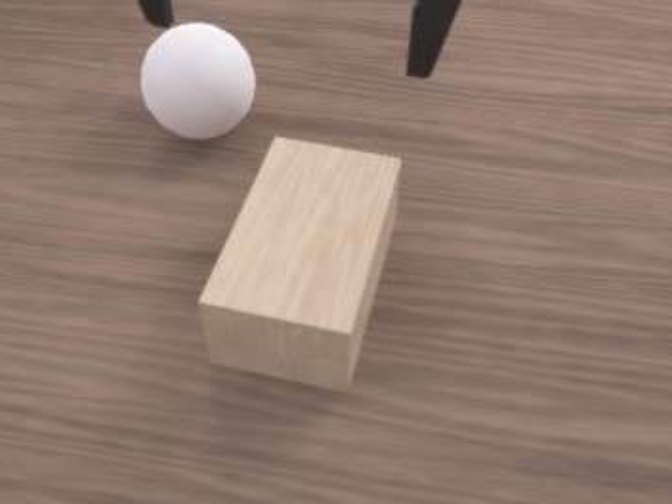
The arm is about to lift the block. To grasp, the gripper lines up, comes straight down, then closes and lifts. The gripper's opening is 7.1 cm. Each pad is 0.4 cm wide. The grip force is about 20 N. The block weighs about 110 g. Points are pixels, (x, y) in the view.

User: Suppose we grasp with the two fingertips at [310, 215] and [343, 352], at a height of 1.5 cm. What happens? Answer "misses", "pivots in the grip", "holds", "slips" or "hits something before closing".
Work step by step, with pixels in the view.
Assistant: Way in: a finger hits the block at [305, 176].
Answer: hits something before closing
